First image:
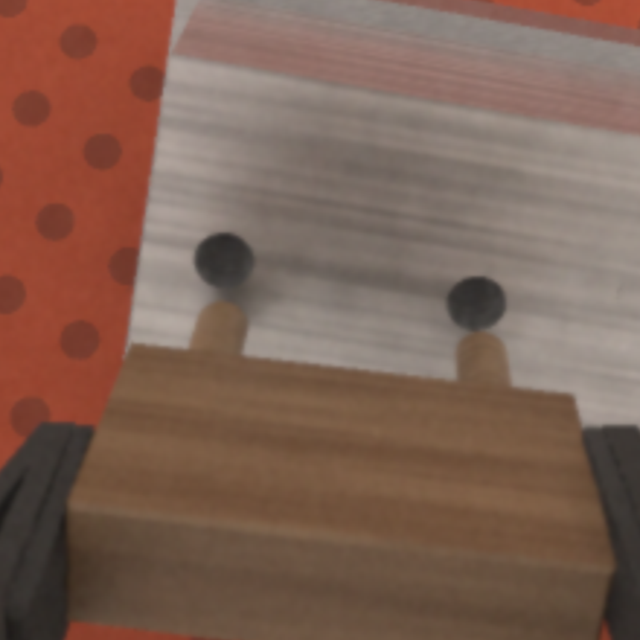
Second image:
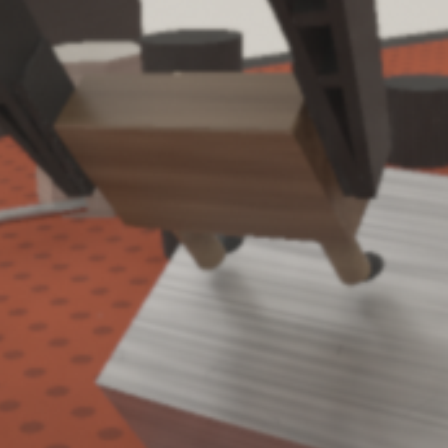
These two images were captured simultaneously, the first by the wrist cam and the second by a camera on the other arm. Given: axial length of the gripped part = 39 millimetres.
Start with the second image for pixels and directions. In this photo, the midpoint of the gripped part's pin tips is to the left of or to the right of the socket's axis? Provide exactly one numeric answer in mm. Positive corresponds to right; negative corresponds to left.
-2.7
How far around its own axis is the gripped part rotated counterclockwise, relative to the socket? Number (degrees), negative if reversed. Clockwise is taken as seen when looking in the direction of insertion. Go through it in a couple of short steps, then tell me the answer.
Across its leading end, its midline runs from [276, 279] to [287, 253]
Matched to the socket, that would run from [274, 279] to [288, 253]
So it's rolled about 4° counterclockwise
Final answer: 4
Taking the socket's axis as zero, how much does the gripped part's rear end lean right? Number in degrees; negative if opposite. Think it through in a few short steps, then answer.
Leading end at [281, 266]
30 mm back along its center line: [205, 143]
If it were straight, that would be at [216, 135]
The difference has a component of 13.2 px left
At about 7.1 px/mm, that's 13.2 / 7.1 = 1.9 mm
Its rear end leans asin(1.9 / 30) = 4° that way, so its leading end points right
Final answer: -4
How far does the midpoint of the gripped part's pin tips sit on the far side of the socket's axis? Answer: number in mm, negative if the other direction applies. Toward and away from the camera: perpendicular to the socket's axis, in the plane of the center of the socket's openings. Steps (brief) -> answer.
The second image: leading end at [281, 266], socket at [294, 253]
The first image: leading end at [351, 337], socket at [350, 282]
Let g be the gap along the axis, d the offset away from the second image's camera, and s the offset to the right in the second image
s ≈ -2.7 mm
In the second image it looks -1.1 mm out along the axis: 0.69 g + 0.72 d + 0.01 s = -1.1
In the first image it looks 5.5 mm out along the axis: 0.4 g - 0.76 d - 0.52 s = 5.5
Solving: g = 2.6 mm, d = -4.0 mm
Final answer: -4.0
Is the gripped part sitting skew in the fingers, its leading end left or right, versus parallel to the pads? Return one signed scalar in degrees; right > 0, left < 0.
3
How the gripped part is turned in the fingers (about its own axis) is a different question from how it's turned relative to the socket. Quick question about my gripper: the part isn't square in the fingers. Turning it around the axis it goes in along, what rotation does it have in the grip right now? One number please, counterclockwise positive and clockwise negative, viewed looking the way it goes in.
-6°
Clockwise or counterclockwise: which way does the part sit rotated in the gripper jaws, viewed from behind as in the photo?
Clockwise
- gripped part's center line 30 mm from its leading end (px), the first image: [338, 520]
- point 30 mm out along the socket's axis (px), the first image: [353, 434]
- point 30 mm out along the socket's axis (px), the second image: [232, 124]
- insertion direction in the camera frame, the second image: [0.36, 0.65, 0.67]
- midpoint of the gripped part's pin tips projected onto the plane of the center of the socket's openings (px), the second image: [286, 276]
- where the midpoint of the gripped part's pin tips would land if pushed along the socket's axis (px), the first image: [351, 325]
